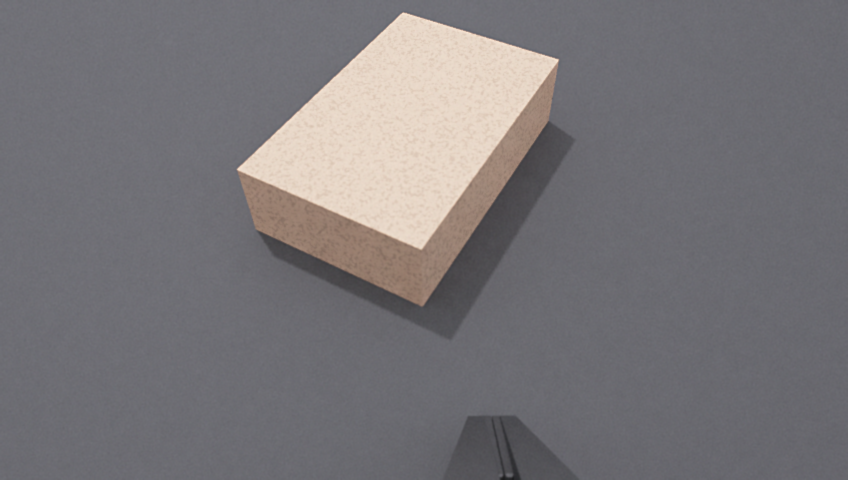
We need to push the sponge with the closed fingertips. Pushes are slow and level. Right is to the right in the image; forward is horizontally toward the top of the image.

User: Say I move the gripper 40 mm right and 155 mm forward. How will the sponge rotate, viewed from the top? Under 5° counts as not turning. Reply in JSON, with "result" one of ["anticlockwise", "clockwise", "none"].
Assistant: {"result": "none"}
